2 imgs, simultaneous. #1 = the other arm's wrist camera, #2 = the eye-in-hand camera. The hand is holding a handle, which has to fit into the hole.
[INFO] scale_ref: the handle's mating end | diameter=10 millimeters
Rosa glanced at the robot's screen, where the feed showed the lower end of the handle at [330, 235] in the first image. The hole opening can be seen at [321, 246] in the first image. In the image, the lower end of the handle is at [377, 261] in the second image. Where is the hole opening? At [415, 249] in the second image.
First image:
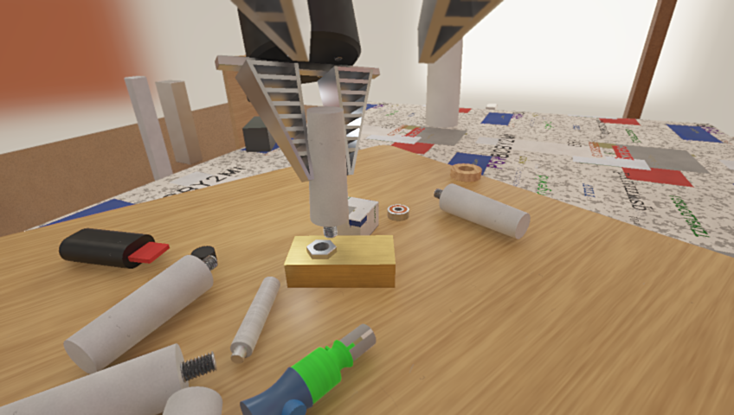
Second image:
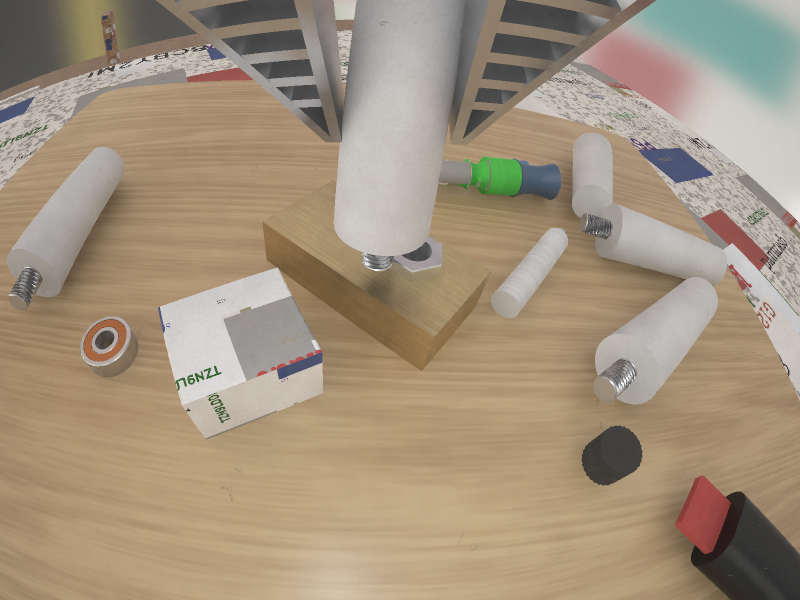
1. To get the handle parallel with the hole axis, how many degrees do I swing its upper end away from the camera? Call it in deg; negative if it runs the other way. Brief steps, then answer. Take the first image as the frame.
Tip at [330, 235]
50 mm back along its center line: [327, 171]
If it were straight, that would be at [325, 170]
The difference has a component of 0.4 px toward the camera
At about 0.52 px/mm, that's 0.4 / 0.52 = 0.8 mm
Its upper end leans asin(0.8 / 50) = 1° that way, so its tip points away from the camera
Final answer: 1
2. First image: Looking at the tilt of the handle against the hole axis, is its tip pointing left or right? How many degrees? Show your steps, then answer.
Tip at [330, 235]
50 mm back along its center line: [327, 171]
If it were straight, that would be at [325, 170]
The difference has a component of 2.0 px right
At about 1.5 px/mm, that's 2.0 / 1.5 = 1.3 mm
Its upper end leans asin(1.3 / 50) = 1° that way, so its tip points left
Final answer: left, 1°
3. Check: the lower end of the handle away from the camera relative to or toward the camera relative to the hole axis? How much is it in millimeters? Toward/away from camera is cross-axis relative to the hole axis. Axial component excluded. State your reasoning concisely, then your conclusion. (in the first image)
The first image: tip at [330, 235], hole at [321, 246]
The second image: tip at [377, 261], hole at [415, 249]
Let g be the gap along the axis, d the offset away from the first image's camera, and s the offset to the right in the first image
s ≈ 7.1 mm
In the first image it looks 7.7 mm out along the axis: 0.85 g + 0.53 d - 0.01 s = 7.7
In the second image it looks -6.3 mm out along the axis: 0.75 g - 0.63 d + 0.19 s = -6.3
Solving: g = 0.9 mm, d = 13.2 mm
Final answer: away, 13.2 mm
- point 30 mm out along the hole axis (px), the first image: [318, 208]
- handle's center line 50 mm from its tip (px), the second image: [397, 108]
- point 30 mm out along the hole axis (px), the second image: [432, 172]
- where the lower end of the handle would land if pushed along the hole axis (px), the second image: [376, 263]
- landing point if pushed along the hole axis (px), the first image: [330, 236]
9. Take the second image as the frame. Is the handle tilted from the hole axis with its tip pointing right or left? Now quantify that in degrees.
right, 1°
